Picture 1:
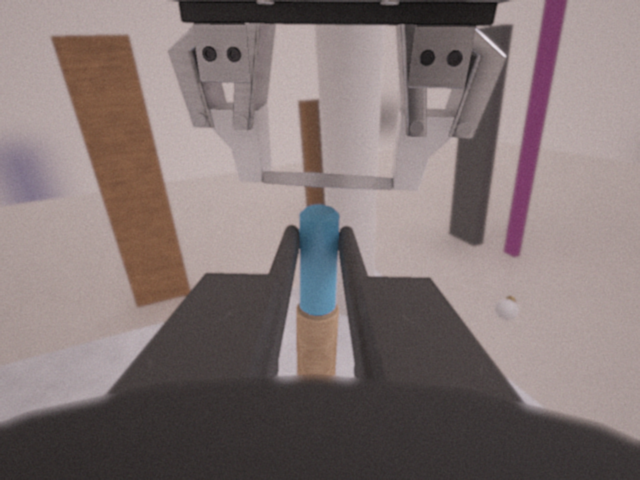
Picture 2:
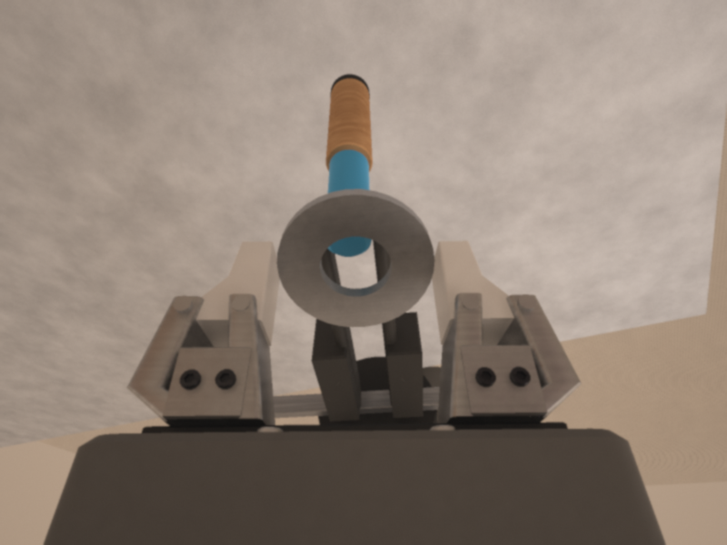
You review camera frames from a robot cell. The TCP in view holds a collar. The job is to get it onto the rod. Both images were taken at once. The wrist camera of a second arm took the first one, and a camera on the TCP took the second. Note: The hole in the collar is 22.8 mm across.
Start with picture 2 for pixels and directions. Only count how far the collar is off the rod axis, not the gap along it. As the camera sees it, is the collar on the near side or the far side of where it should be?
the near side

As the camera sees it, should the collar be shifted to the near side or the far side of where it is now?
the far side

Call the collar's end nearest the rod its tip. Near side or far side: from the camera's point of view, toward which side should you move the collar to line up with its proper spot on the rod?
Far side

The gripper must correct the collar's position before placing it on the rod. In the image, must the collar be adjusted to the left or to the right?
To the left

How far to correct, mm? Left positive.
2.7 mm

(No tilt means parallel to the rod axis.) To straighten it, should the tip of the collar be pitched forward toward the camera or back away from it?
The tip should be pitched forward toward the camera.
